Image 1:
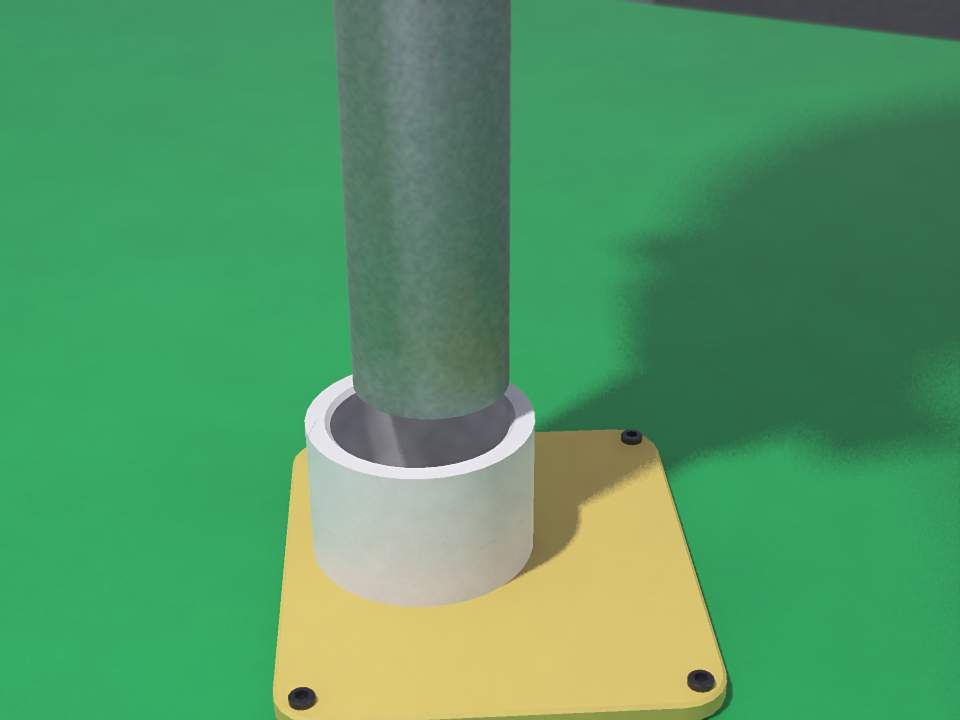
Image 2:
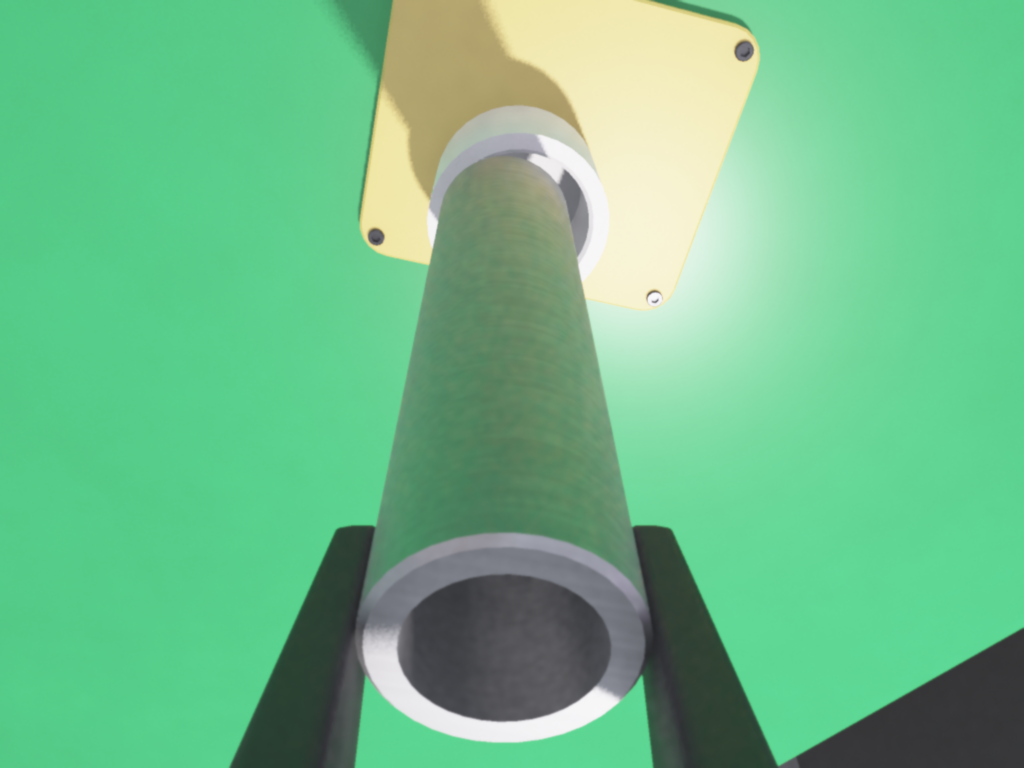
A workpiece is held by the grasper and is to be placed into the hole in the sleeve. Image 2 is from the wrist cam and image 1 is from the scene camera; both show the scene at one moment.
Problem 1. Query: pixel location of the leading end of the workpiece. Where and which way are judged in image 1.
(431, 379)

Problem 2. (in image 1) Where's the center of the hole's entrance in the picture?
(420, 416)

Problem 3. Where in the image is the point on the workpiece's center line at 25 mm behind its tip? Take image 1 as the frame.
(428, 265)

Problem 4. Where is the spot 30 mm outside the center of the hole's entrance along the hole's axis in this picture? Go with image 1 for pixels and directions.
(416, 279)

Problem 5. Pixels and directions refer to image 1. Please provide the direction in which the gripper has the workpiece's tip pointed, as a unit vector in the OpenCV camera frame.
[0.01, 0.88, 0.48]

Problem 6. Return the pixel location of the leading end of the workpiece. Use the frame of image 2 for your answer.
(503, 220)

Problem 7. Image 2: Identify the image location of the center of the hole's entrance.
(518, 225)

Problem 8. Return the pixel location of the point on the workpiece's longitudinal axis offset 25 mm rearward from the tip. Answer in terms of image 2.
(503, 259)

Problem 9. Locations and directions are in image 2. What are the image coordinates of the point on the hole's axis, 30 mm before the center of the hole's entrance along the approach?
(520, 272)

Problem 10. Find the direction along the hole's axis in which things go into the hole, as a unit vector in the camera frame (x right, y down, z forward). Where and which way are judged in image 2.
[0.00, -0.52, 0.86]

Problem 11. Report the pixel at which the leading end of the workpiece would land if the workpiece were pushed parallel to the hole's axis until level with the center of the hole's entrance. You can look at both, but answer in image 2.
(503, 212)

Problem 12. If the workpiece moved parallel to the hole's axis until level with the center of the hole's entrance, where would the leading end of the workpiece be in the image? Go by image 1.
(431, 405)

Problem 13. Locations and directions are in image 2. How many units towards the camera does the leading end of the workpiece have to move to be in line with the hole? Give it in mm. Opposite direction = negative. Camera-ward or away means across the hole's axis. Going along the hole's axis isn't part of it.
-3.5

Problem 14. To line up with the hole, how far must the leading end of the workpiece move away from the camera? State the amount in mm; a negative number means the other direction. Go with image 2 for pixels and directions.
3.5

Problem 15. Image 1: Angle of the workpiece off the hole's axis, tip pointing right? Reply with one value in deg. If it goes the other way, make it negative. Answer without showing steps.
0.0
